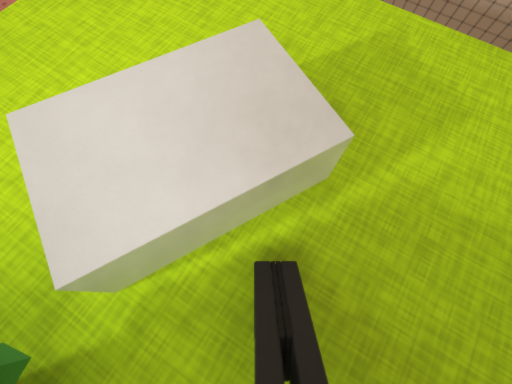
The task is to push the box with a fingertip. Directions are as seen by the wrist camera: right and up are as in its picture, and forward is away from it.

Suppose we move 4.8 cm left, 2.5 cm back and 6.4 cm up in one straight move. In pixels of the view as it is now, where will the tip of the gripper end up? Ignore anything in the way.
[135, 110]

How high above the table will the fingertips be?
5.5 cm

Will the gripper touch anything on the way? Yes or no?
Yes
